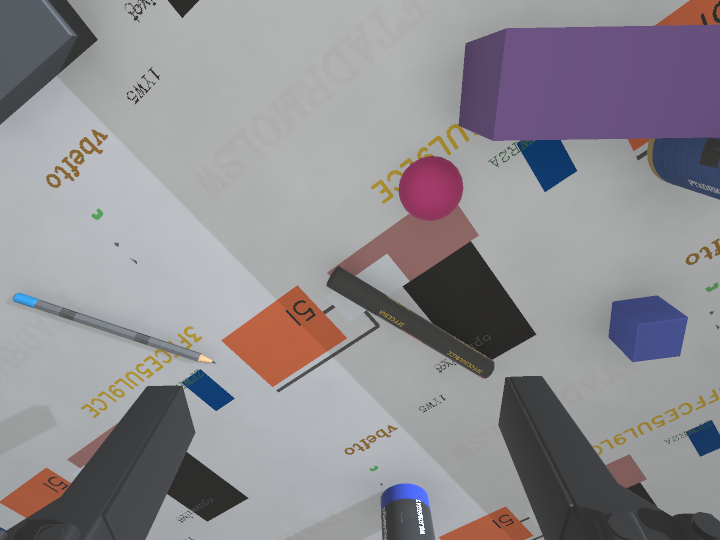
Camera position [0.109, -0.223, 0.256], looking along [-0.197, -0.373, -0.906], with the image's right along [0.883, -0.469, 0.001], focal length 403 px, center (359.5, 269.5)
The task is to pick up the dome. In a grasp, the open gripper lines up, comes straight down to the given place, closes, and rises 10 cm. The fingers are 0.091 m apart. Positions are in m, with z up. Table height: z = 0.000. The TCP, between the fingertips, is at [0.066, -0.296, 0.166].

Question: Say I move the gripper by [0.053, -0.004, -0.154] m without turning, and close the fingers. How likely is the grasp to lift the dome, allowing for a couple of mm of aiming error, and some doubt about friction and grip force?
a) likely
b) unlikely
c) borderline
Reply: c

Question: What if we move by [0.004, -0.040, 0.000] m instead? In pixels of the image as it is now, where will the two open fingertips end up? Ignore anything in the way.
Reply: [277, 487] and [556, 480]
